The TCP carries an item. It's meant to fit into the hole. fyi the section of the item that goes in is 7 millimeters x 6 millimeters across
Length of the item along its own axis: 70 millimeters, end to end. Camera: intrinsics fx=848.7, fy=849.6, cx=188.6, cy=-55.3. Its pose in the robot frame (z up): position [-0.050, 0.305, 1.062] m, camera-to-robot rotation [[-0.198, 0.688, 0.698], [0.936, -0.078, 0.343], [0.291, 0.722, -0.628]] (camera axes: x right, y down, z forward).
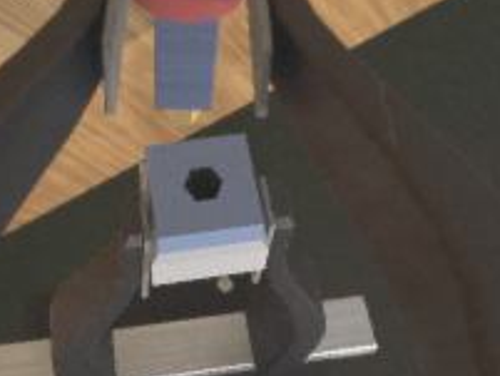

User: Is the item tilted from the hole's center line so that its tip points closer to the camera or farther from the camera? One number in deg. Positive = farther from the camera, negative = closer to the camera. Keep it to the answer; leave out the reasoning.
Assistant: +0.2
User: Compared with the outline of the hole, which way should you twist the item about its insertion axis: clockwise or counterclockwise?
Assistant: Twist it counterclockwise.
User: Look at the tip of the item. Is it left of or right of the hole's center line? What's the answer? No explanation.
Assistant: Left
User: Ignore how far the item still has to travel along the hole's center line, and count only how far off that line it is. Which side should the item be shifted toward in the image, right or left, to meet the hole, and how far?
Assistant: Right, 5.0 mm
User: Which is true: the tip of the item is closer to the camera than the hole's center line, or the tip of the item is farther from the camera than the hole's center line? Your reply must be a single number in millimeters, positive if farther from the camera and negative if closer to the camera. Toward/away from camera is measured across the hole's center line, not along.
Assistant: +3.3
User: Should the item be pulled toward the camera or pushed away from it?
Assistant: pulled
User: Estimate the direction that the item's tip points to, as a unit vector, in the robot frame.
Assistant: [0.98, 0.18, 0.00]
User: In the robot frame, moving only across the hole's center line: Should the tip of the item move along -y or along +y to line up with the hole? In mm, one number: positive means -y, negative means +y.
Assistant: -3.5
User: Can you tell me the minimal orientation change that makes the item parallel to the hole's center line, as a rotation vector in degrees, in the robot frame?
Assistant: [0, 0, 0]
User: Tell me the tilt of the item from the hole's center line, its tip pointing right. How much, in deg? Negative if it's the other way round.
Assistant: -0.4
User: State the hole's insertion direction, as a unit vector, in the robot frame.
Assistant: [0.98, 0.19, 0.00]
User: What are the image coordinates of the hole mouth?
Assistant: (203, 183)
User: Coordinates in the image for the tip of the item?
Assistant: (182, 113)
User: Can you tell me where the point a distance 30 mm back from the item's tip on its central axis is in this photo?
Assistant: (186, 24)
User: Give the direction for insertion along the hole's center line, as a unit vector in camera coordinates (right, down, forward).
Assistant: [-0.02, 0.66, 0.75]
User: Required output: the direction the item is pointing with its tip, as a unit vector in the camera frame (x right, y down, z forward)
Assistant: [-0.03, 0.66, 0.75]
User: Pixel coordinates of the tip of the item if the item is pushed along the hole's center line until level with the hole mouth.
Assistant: (181, 168)
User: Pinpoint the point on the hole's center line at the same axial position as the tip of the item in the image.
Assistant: (207, 129)
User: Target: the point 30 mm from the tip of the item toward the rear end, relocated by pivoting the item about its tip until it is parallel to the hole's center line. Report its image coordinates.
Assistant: (184, 24)
